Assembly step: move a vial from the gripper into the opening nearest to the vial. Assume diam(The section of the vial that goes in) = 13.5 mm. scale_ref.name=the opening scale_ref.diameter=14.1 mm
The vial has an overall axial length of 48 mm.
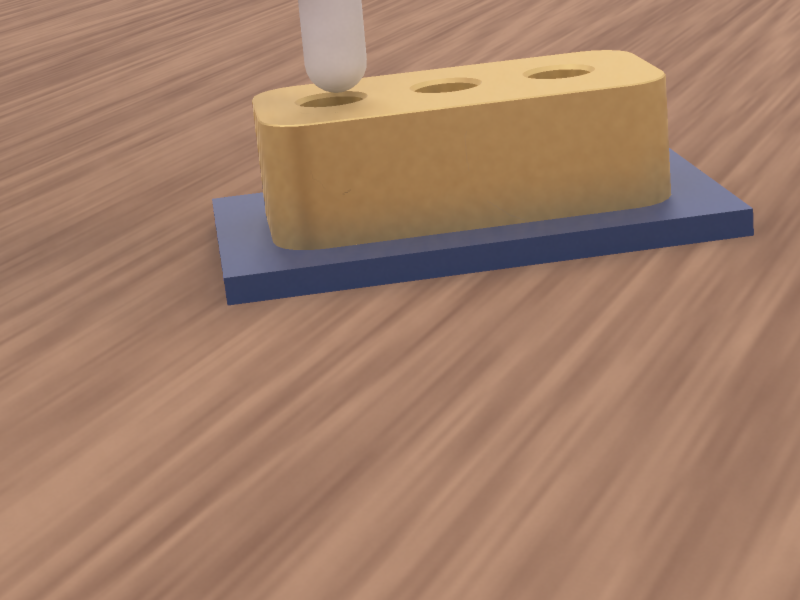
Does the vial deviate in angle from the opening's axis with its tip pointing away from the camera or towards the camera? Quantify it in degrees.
1° towards
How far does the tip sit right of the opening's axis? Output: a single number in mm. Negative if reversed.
1.8
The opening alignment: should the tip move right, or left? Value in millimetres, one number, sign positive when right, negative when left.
-1.8
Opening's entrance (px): (331, 99)
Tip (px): (338, 91)
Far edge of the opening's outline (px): (330, 92)
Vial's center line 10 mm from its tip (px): (334, 45)
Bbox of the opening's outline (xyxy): [298, 92, 363, 106]
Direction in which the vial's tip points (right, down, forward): [0.09, 0.95, 0.30]
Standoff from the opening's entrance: 1.2 mm
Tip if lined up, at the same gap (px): (330, 93)
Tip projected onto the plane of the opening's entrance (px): (339, 97)
